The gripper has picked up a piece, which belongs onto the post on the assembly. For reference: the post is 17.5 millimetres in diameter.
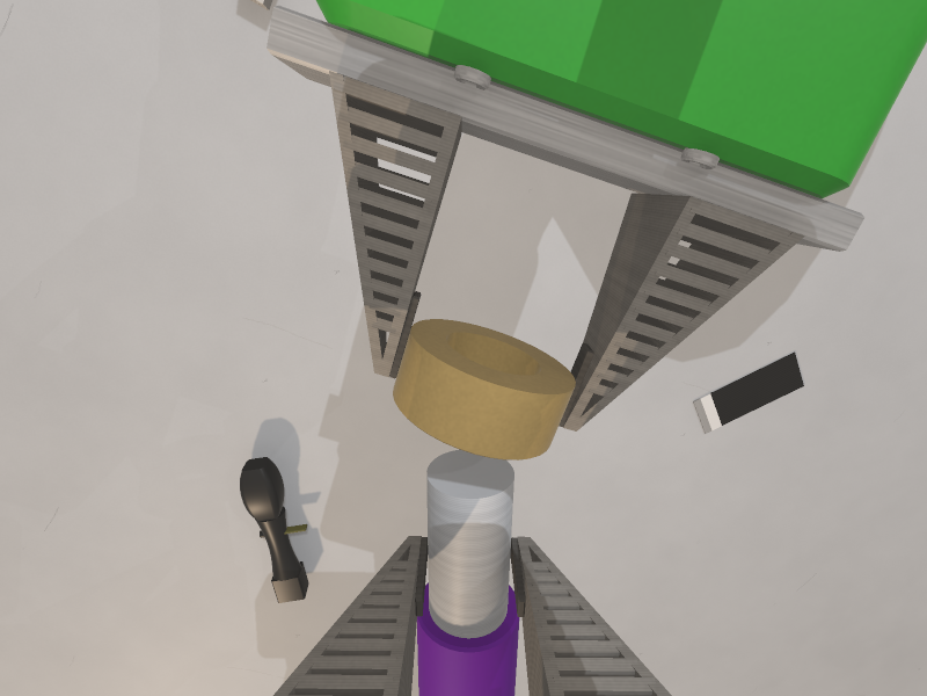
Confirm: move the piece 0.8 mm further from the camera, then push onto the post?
No. Tilt the piece's tail end 17 degrees to the left, pivoting on its leading end. Then make that move, and guide it straight on.

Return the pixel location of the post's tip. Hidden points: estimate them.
(470, 471)

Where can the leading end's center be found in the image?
(472, 412)

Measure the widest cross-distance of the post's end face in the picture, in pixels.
88

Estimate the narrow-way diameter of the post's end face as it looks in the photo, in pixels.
49

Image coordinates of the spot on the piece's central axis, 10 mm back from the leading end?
(489, 365)

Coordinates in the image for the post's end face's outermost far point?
(470, 449)

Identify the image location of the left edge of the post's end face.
(426, 470)

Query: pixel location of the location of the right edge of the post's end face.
(514, 472)

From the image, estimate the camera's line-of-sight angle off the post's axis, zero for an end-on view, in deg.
57

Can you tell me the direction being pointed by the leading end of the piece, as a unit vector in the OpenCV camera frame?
[-0.30, 0.90, 0.30]

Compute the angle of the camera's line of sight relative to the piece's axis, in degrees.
66

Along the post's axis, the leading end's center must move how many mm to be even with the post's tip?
13.5 mm

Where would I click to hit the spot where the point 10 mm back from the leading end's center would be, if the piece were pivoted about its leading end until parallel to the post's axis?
(473, 362)

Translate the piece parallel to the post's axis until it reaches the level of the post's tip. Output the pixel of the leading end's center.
(471, 474)
